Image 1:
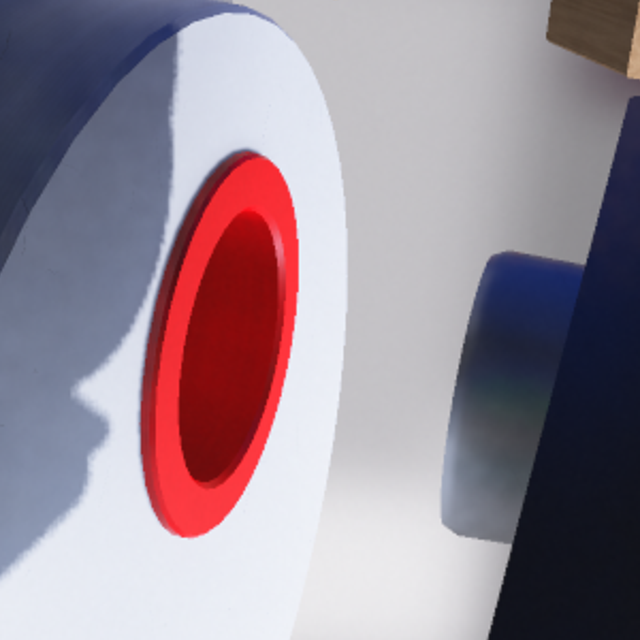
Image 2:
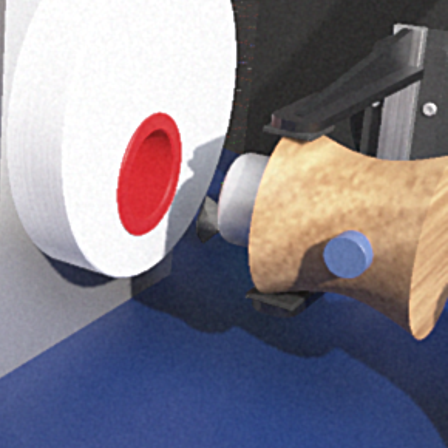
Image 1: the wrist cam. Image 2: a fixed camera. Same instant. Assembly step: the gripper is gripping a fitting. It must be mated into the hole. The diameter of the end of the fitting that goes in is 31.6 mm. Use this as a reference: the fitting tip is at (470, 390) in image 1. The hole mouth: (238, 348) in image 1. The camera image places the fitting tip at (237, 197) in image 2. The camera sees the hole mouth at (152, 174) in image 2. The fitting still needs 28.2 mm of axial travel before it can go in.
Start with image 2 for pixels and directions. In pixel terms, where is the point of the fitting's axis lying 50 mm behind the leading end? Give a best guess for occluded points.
(386, 233)
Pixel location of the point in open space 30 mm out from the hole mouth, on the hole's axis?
(231, 193)
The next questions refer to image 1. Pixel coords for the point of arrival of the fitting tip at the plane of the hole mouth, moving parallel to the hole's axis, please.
(208, 343)
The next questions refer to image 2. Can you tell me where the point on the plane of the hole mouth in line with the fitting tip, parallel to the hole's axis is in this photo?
(164, 179)
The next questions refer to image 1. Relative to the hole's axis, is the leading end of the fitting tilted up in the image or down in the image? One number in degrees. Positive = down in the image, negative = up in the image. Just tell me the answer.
0
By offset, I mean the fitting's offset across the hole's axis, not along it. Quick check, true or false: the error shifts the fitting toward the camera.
True
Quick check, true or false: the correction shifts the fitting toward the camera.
False
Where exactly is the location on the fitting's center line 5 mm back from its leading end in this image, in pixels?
(516, 398)
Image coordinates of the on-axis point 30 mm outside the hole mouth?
(494, 394)
